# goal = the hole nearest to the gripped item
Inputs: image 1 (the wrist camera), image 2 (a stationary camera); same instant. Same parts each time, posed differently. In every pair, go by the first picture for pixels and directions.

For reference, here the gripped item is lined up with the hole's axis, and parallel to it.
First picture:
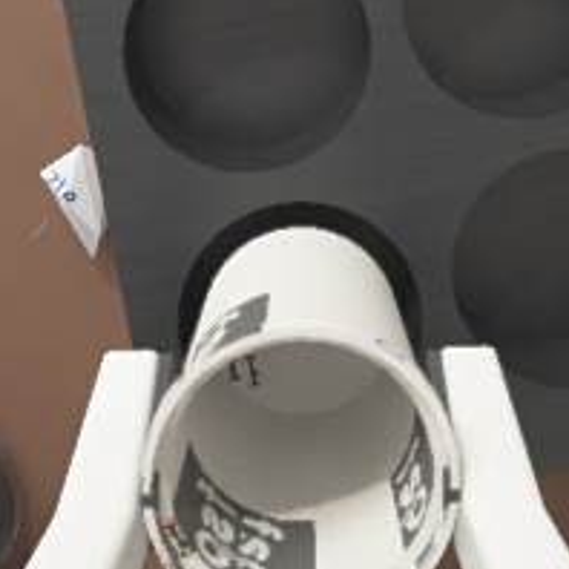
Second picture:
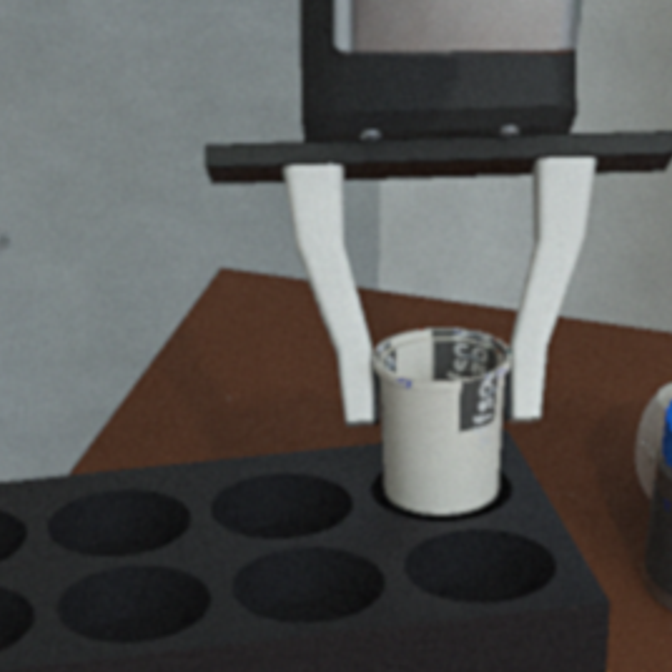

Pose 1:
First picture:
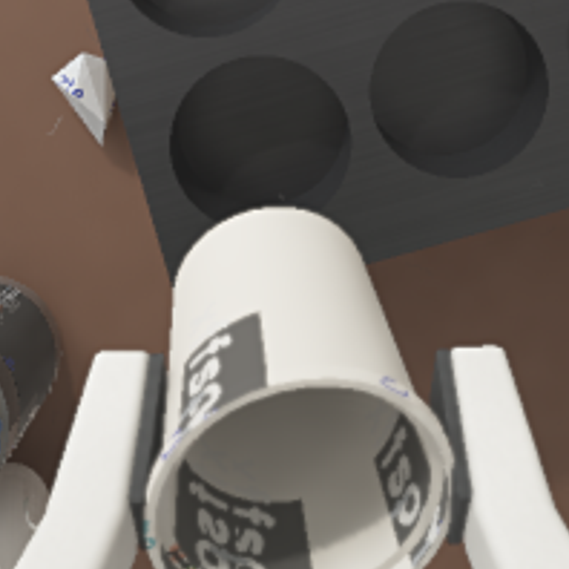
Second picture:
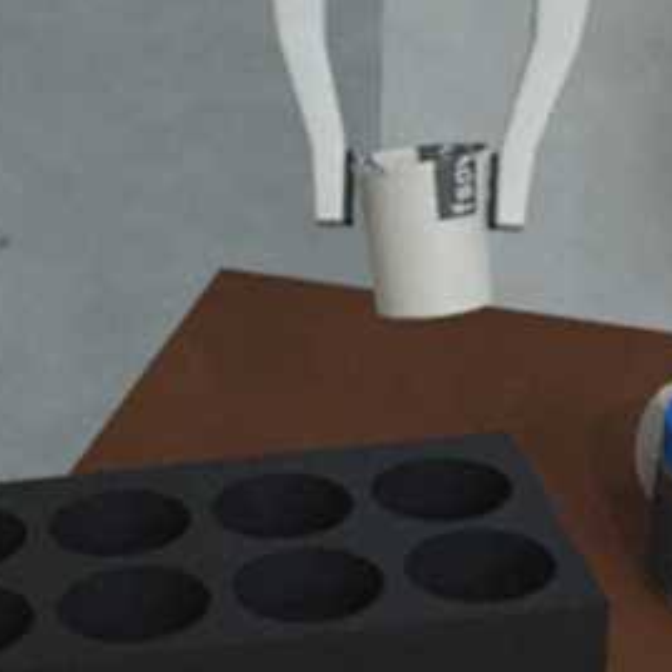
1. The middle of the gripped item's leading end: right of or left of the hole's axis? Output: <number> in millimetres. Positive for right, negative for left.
2.5
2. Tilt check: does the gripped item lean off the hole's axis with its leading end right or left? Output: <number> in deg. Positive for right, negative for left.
-6
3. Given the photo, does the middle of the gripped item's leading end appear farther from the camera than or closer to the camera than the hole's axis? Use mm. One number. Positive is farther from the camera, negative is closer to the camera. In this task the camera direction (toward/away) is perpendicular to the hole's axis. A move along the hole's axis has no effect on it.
7.7
